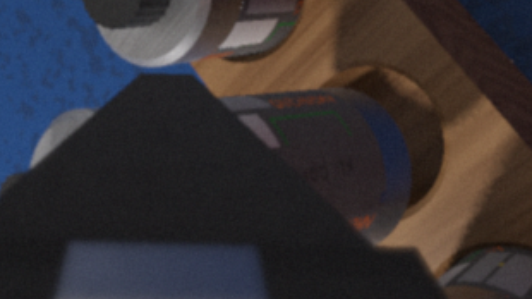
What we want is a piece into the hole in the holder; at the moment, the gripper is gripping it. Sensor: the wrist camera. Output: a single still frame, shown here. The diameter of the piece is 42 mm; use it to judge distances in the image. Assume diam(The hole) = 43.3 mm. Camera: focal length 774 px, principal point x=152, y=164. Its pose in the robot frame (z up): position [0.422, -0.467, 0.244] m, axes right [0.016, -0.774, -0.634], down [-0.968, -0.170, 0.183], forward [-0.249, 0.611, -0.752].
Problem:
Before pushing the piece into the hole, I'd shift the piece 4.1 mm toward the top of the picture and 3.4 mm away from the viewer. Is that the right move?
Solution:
No. Swing the piece's tail end 7° toward the bottom of the picture and 9° toward the viewer, pivoting on its leading end. Then make that move, and slide it straight in.
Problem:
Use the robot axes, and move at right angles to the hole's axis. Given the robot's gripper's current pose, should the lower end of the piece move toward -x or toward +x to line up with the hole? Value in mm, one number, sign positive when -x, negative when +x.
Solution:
-1.9
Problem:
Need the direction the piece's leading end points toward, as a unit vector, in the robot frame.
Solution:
[-0.03, -0.20, -0.98]
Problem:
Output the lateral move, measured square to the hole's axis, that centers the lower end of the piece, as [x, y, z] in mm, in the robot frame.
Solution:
[1.9, 5.0, 0.0]
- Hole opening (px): x=364, y=144
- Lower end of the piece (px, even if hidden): x=342, y=169
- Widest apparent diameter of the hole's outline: 154 px
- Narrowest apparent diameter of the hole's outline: 141 px
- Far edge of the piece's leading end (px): x=290, y=190
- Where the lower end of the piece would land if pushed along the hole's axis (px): x=381, y=153
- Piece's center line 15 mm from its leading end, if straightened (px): x=315, y=180
